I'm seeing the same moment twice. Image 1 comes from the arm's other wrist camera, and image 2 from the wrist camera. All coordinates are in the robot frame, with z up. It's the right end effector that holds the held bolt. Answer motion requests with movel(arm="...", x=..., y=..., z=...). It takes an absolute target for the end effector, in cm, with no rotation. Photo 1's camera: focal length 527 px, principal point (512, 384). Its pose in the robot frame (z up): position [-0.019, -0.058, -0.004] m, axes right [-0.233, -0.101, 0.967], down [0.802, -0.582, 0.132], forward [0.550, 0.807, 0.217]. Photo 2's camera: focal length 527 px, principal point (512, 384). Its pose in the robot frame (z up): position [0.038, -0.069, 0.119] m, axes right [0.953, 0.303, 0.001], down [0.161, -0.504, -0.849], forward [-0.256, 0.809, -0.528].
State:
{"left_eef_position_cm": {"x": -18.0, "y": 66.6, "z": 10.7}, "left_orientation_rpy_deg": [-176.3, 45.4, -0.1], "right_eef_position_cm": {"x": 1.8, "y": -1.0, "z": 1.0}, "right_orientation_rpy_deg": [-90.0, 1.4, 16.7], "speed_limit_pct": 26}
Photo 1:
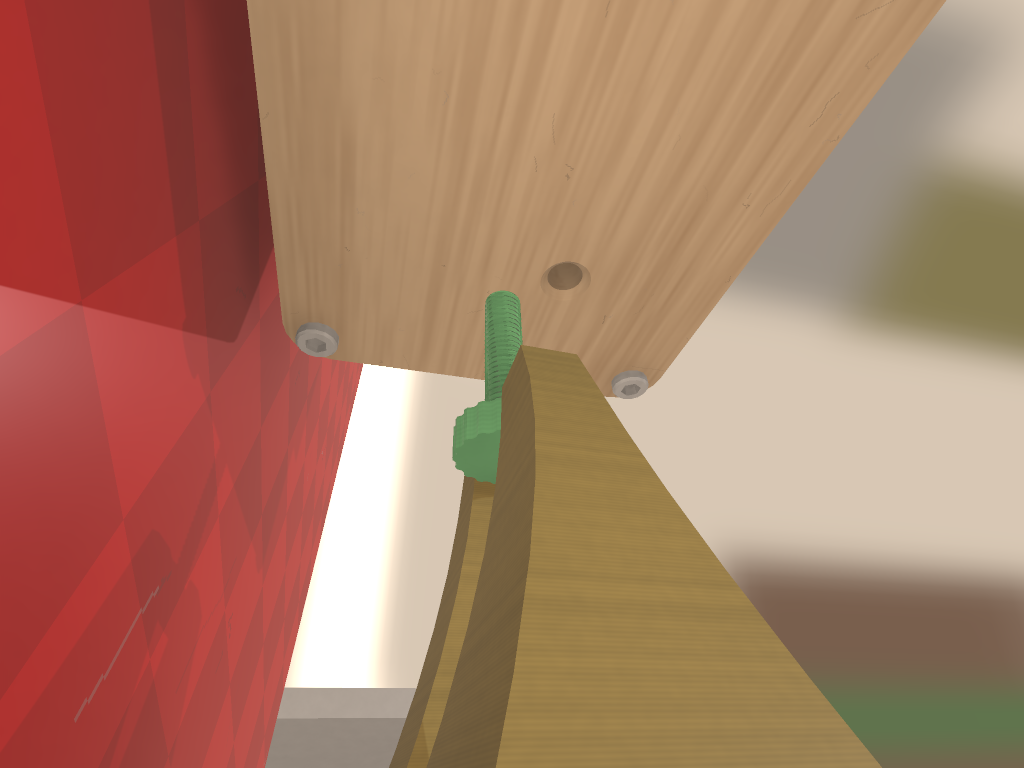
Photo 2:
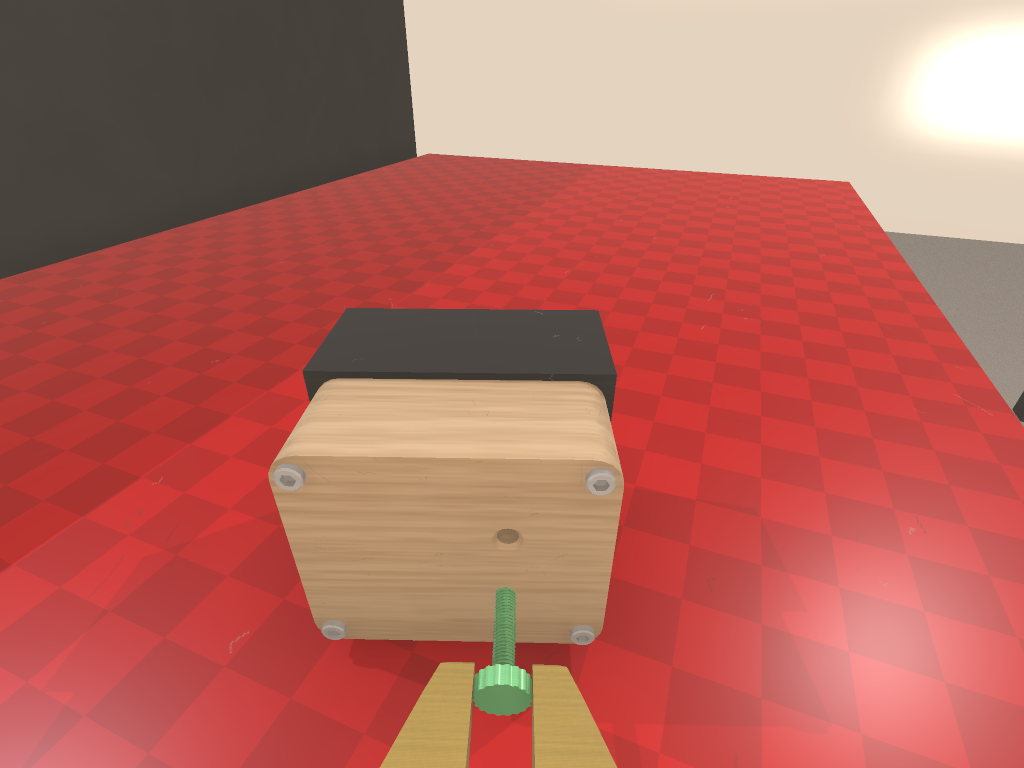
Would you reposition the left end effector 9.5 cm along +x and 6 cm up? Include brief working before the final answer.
Now at {"x": -18.0, "y": 66.6, "z": 10.7}
Move by {"x": 9.5, "y": 0.0, "z": 6.0}
x: -18.0 + 9.5 = -8.5
y: 66.6 + 0.0 = 66.6
z: 10.7 + 6.0 = 16.7
Final answer: movel(arm="left", x=-8.5, y=66.6, z=16.7)

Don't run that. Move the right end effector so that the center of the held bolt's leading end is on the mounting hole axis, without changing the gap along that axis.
movel(arm="right", x=1.8, y=-1.0, z=2.0)

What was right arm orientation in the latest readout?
[-90.0, 1.4, 16.7]
